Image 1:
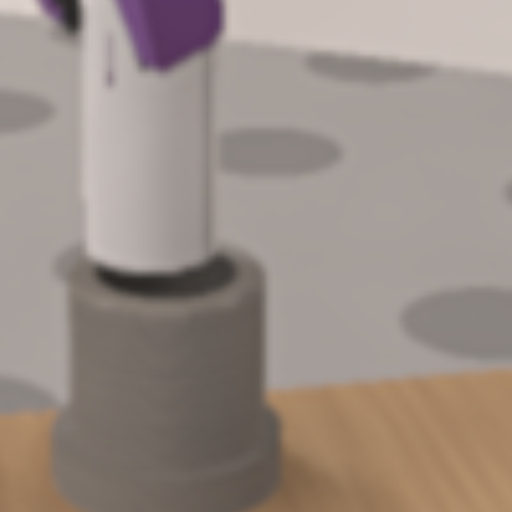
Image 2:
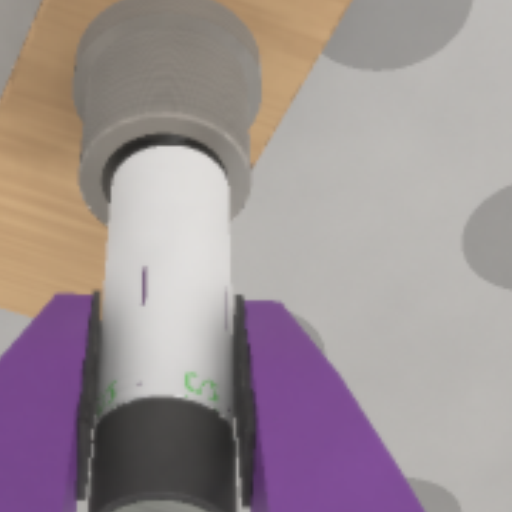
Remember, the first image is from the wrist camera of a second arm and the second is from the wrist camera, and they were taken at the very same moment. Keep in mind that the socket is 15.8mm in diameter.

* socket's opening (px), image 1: (166,271)
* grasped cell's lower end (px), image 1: (152,248)
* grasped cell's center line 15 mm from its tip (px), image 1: (151,117)
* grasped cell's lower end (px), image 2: (169,188)
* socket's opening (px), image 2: (164,182)
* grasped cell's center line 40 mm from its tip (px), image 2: (163,455)
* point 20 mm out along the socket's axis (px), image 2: (161,299)
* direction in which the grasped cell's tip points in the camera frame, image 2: [0.04, -0.61, 0.79]
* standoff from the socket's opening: 3 mm
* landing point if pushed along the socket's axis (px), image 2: (170,174)
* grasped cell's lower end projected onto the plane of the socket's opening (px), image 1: (152,271)
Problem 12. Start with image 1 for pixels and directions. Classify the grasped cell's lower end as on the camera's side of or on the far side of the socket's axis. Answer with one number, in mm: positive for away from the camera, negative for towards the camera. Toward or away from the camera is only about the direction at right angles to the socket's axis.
0
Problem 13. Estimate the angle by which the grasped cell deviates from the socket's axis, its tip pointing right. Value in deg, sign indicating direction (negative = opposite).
0
